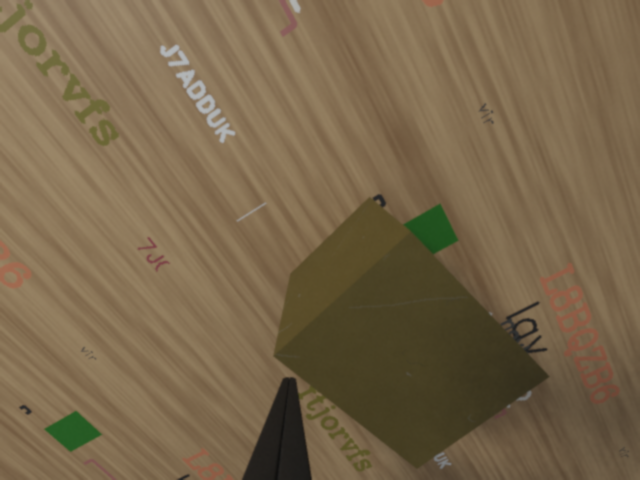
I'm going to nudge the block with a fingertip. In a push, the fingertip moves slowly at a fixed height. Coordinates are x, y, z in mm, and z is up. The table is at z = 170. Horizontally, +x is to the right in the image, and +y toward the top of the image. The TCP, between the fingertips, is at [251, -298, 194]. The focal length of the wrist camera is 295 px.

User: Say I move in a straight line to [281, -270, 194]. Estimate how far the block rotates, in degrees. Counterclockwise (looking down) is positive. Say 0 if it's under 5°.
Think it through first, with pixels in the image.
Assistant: The push goes from [289, 380] to [361, 324].
In the image, it goes mostly right.
The center of mass is at [389, 313]. Projected to the push's height, it's at [386, 305].
The push's line passes through the center of mass.
Pushing right, through the center of mass, slides it with almost no turn.
Answer: 0
